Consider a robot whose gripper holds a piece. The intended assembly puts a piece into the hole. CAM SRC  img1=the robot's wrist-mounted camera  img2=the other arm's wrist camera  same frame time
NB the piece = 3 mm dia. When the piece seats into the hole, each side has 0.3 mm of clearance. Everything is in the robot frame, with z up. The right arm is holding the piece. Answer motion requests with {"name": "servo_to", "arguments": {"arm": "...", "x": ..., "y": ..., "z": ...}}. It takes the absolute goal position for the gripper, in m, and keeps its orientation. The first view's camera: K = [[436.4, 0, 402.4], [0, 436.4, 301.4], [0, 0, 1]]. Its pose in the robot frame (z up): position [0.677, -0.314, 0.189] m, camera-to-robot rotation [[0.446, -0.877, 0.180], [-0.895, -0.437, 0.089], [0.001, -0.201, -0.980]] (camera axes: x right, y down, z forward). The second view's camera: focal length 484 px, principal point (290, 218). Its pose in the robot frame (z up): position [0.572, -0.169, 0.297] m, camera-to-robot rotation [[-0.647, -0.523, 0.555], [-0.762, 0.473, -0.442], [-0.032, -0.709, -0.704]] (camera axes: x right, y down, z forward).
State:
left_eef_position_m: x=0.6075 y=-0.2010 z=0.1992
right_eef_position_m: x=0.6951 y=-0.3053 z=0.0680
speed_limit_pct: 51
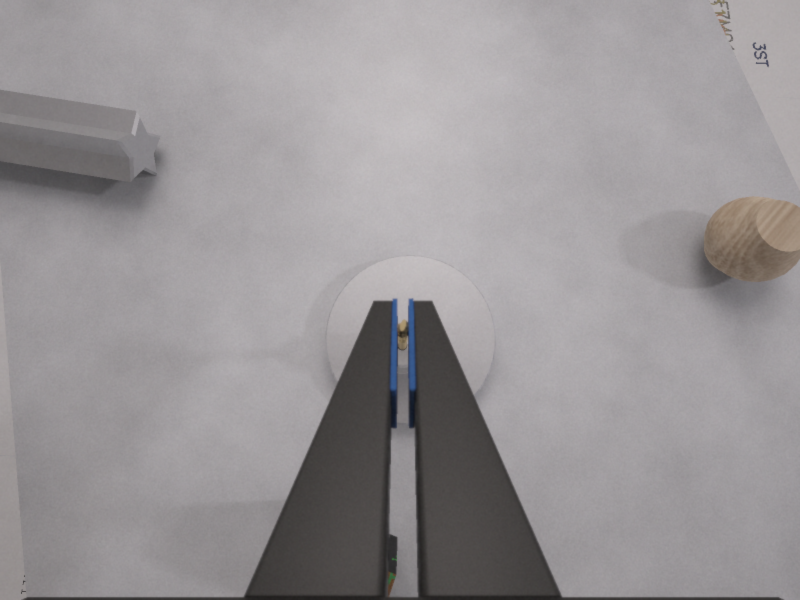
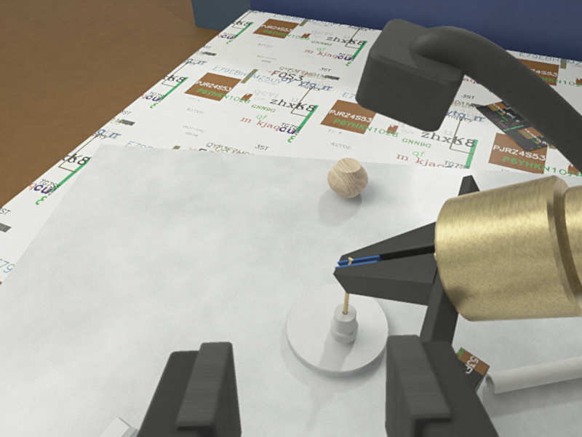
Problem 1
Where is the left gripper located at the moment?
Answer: x=0.6075 y=-0.2010 z=0.1992
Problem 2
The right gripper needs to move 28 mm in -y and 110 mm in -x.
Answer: {"name": "servo_to", "arguments": {"arm": "right", "x": 0.5851, "y": -0.3333, "z": 0.0680}}
